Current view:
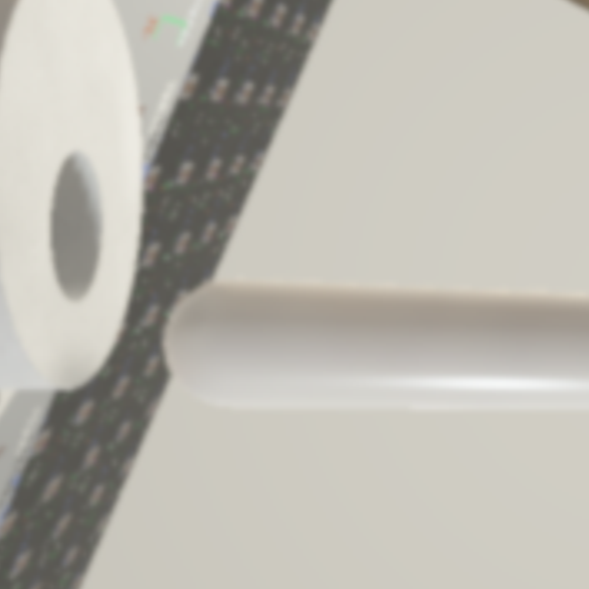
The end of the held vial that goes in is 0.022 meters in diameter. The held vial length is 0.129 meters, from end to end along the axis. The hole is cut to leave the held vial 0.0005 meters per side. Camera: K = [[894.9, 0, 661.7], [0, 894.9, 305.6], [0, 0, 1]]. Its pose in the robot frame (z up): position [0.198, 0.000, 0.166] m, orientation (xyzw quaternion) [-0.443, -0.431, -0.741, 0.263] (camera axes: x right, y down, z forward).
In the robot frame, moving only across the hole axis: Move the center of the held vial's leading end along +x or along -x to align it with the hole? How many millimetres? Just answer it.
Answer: 20.2 mm -x

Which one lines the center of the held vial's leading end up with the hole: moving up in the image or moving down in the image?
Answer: up

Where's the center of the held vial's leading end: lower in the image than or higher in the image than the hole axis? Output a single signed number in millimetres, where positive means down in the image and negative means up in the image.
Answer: 17.6

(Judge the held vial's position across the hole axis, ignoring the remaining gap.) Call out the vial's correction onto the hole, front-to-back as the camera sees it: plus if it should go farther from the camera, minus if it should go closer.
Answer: -11.9 mm

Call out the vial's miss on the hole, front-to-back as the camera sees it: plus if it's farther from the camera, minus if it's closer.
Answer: +11.9 mm

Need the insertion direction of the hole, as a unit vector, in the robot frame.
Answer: [0.30, -0.22, -0.93]

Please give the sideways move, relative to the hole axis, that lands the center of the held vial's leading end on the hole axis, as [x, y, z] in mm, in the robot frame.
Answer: [-20.2, -1.4, -6.2]

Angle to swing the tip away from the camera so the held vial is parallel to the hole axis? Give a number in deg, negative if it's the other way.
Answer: 0

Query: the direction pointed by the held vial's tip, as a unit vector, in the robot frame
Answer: [0.30, -0.22, -0.93]

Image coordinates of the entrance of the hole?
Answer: (78, 226)

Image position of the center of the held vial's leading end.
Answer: (167, 340)

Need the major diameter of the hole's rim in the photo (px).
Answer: 152

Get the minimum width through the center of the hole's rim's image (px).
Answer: 53

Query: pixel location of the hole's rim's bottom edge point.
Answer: (75, 302)

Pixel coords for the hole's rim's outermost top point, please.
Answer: (81, 151)

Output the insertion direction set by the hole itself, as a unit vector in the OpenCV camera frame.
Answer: [-0.96, -0.04, -0.28]

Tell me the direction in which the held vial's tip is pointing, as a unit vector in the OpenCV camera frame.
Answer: [-0.96, -0.04, -0.28]

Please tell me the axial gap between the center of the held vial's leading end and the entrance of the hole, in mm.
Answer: 10.1

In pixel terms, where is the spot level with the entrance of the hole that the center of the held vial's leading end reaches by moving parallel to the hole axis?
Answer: (98, 339)

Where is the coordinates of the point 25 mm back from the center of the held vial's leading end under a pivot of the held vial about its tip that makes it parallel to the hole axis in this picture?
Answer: (325, 344)
